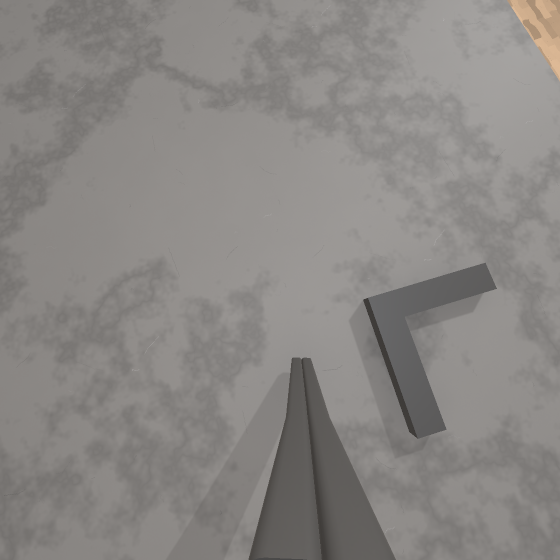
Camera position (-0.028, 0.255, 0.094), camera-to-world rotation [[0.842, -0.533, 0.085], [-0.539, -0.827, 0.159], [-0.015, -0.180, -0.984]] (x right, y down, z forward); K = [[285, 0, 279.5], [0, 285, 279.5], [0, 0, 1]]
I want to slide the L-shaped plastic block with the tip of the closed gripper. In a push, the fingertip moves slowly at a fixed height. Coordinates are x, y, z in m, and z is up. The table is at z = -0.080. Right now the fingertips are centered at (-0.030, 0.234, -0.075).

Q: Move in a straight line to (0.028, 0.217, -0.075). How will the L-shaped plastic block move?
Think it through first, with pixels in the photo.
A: The push goes from (301, 364) to (400, 335).
In the photo, it goes mostly right.
The center of mass is at (418, 330).
The push's line passes through the center of mass.
Pushing right, through the center of mass, slides it with almost no turn.
Answer: It slides along with almost no turn.
